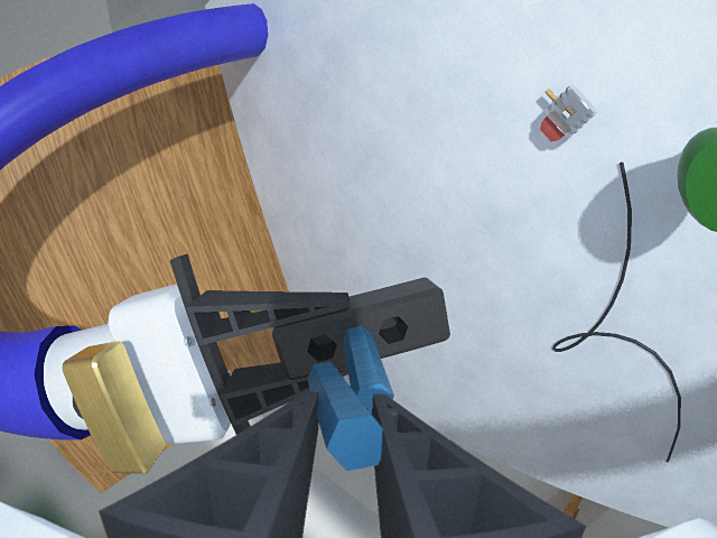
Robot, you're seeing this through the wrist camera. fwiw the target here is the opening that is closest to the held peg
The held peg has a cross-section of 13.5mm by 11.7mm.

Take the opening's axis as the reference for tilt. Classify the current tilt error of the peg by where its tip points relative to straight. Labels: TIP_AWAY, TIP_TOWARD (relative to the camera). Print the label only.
TIP_AWAY

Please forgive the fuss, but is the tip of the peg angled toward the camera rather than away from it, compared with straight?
No

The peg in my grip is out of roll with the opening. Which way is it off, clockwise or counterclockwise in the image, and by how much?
Clockwise, by 8°.

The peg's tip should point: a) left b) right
b

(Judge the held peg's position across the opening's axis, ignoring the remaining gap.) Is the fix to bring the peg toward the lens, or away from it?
Toward the lens, 2 mm.
